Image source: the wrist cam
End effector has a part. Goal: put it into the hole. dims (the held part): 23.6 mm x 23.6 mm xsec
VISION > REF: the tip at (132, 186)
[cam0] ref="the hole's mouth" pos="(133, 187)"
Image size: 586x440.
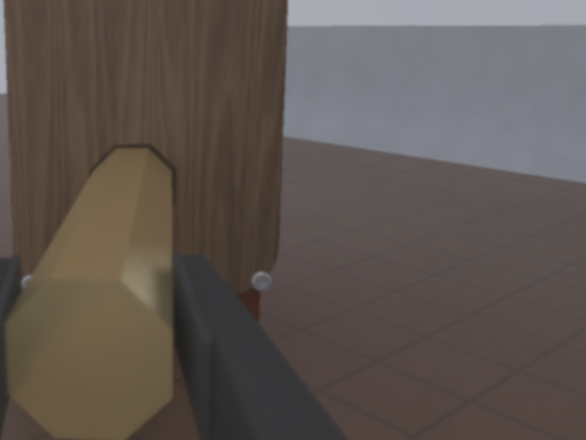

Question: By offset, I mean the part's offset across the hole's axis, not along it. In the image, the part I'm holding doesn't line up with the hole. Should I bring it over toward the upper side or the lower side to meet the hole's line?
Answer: lower
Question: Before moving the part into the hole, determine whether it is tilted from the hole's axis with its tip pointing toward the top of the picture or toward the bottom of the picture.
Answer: down
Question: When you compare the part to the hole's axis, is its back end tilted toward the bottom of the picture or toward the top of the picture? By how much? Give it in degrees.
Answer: 2° up
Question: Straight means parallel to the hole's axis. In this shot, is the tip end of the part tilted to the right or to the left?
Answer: It's tilted to the right.
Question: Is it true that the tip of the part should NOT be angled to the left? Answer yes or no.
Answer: no
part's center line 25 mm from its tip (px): (127, 205)
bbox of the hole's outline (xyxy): [89, 144, 176, 229]
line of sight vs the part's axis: 12°
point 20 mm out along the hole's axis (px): (137, 203)
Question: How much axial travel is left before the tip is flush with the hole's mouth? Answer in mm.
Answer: Can't tell exactly when looking along the axis: roughly 0 to 23 mm. A side view would settle it.
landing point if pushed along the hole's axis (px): (131, 184)
